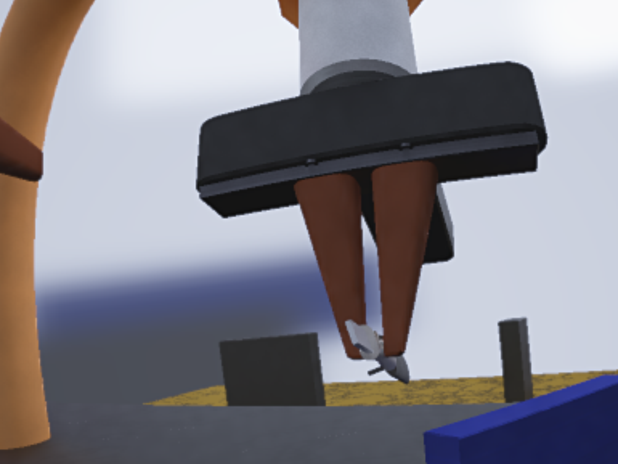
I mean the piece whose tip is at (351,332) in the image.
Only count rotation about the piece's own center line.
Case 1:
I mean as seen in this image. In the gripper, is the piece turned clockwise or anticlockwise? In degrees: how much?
Anticlockwise, 17 deg

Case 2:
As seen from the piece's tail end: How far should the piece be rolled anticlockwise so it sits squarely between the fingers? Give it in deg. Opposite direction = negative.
17
